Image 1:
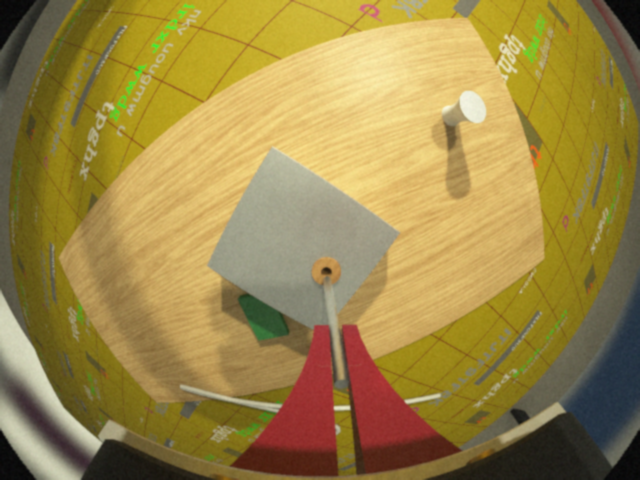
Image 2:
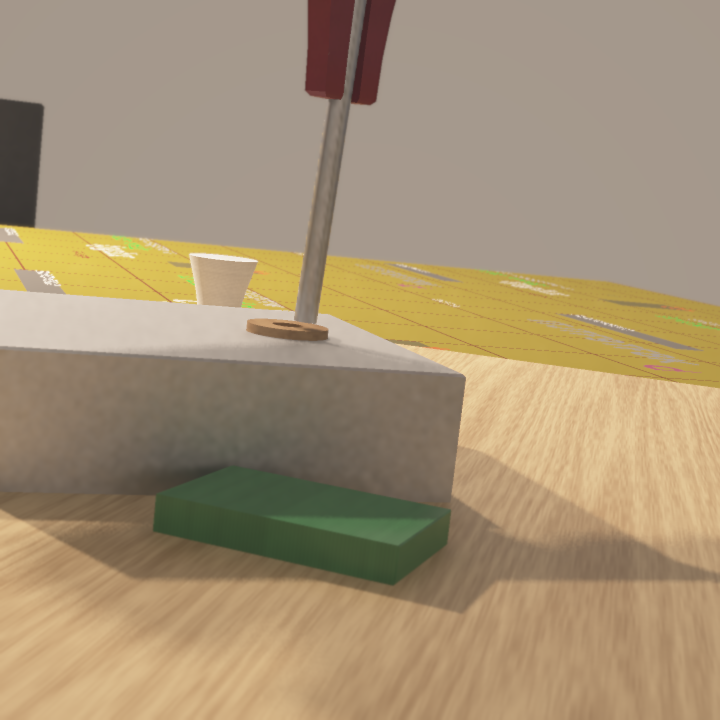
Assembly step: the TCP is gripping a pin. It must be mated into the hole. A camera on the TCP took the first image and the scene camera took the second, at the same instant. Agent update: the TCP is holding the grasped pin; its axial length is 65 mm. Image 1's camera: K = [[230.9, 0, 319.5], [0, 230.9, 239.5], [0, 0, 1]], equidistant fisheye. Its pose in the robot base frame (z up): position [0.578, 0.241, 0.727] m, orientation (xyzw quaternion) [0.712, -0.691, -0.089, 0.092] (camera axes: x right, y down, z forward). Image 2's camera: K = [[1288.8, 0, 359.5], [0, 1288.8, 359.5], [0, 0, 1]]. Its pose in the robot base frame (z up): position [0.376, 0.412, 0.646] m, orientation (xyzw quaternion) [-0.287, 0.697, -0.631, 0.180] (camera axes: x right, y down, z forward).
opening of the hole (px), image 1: (326, 272)
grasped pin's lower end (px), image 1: (327, 279)
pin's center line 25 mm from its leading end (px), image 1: (330, 306)
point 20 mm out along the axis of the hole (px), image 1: (327, 290)
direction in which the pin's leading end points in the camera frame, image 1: [-0.04, -0.28, 0.96]
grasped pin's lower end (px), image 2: (305, 321)
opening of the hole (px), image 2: (287, 324)
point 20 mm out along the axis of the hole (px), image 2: (299, 216)
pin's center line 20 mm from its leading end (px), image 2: (322, 212)
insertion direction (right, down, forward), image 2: [-0.11, 0.98, 0.14]
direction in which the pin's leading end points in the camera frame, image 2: [-0.16, 0.98, 0.13]
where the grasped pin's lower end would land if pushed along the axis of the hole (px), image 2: (304, 328)
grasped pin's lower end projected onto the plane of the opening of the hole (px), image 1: (326, 278)

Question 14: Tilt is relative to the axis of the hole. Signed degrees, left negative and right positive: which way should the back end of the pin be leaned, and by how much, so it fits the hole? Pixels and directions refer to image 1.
-2°

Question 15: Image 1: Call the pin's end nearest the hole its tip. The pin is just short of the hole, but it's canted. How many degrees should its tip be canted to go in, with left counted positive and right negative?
-2°

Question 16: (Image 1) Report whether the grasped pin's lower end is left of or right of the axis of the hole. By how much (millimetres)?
0.0 mm

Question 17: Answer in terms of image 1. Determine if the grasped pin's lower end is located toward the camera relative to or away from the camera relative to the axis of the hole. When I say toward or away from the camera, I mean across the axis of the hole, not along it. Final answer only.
away

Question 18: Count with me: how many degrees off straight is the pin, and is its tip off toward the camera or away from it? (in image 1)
2 degrees, toward the camera.

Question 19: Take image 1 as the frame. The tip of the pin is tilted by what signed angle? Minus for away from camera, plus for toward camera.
+2°
